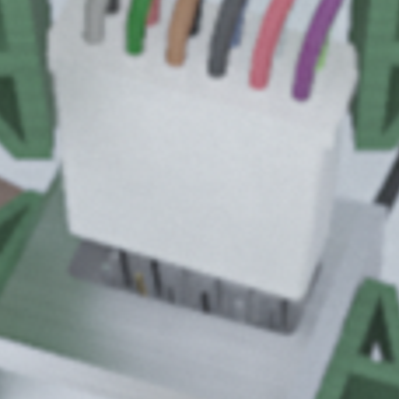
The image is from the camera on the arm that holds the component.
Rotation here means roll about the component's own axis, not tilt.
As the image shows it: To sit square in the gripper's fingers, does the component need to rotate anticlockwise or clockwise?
Anticlockwise

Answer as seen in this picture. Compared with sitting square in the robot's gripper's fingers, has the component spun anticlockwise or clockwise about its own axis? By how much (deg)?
20 degrees clockwise
